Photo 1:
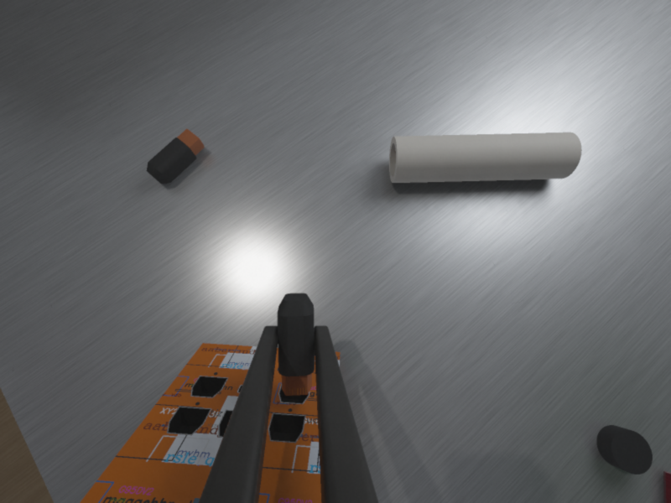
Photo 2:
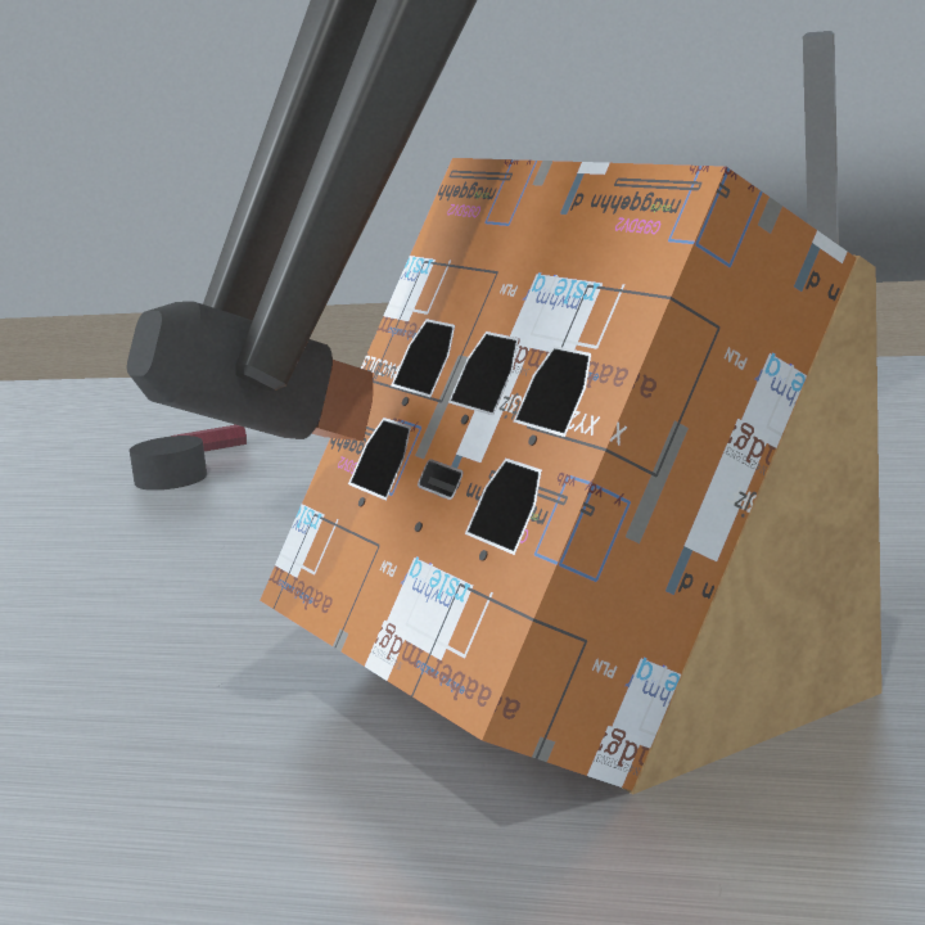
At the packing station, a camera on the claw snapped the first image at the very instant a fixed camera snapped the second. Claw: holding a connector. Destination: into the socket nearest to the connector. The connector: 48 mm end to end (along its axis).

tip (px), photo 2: [352, 405]
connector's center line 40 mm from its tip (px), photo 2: [180, 354]

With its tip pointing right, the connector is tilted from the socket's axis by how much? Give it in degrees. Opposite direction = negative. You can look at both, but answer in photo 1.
+1
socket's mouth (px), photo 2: [382, 457]

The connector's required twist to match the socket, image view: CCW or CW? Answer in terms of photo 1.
CW

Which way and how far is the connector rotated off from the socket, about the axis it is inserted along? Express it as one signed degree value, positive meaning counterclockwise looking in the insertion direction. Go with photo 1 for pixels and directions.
+8°
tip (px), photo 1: [296, 386]
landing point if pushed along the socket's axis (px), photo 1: [296, 402]

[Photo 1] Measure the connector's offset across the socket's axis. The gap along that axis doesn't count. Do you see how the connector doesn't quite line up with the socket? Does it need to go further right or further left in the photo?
It needs to go further left.

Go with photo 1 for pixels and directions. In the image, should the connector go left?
Yes
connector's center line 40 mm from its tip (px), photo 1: [296, 312]
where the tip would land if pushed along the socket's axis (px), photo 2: [390, 423]

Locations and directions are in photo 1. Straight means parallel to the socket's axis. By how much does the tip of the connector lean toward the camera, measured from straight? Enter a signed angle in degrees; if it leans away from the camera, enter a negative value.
8°

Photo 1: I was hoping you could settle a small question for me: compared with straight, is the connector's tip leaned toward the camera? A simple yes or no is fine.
Yes
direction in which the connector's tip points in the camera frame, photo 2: [0.78, 0.22, 0.59]
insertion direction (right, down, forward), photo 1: [-0.05, 0.95, 0.30]
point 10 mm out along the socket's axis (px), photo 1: [294, 377]
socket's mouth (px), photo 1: [294, 392]

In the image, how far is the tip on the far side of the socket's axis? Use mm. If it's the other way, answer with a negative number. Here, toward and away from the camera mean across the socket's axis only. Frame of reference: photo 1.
-7.5

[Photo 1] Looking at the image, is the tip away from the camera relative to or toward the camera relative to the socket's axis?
toward
